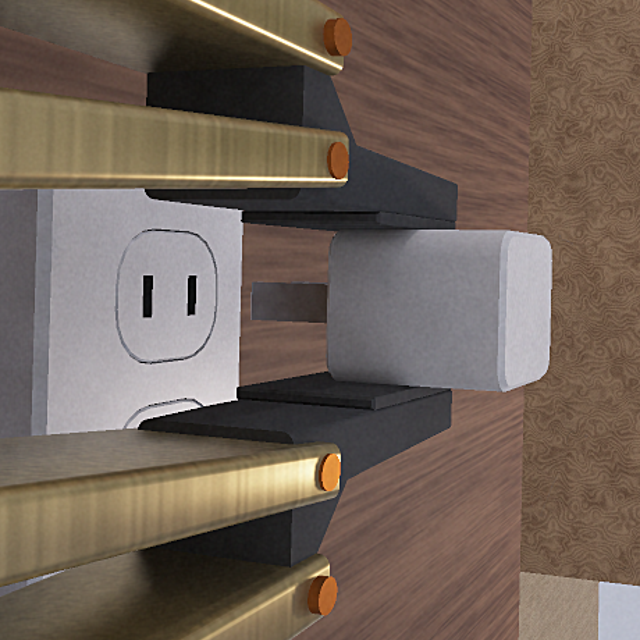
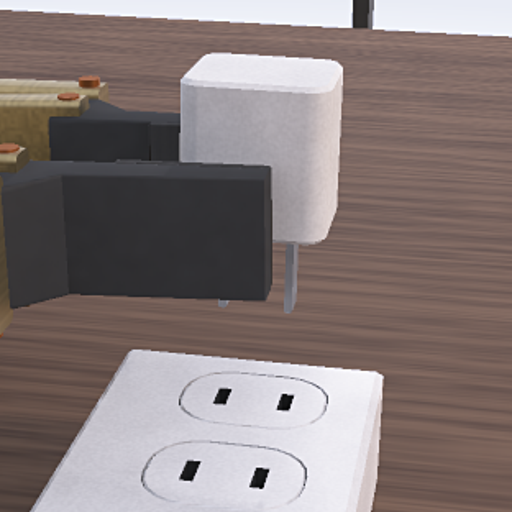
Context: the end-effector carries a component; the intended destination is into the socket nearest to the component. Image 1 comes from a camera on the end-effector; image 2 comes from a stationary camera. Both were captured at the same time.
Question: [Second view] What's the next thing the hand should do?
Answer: It's lined up and straight, so push it straight in.

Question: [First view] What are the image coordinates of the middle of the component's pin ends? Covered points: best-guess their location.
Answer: (272, 299)

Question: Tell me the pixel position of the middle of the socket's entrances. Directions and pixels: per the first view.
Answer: (170, 296)

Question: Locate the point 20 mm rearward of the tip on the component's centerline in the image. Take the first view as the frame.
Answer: (378, 303)

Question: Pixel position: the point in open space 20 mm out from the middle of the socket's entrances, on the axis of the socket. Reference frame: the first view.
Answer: (269, 299)

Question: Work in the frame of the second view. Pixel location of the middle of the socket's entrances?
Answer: (253, 399)

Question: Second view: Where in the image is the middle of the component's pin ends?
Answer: (257, 304)

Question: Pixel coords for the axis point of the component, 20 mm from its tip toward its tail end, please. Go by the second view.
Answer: (260, 206)

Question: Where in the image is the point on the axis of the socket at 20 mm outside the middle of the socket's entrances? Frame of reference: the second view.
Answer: (256, 306)

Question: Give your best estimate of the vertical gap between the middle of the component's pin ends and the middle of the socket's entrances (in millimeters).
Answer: 20.4

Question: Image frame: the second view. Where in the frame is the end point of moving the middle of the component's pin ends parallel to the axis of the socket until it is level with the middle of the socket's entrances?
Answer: (255, 399)

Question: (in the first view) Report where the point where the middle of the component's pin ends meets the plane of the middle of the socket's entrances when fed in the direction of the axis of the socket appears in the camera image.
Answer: (171, 295)
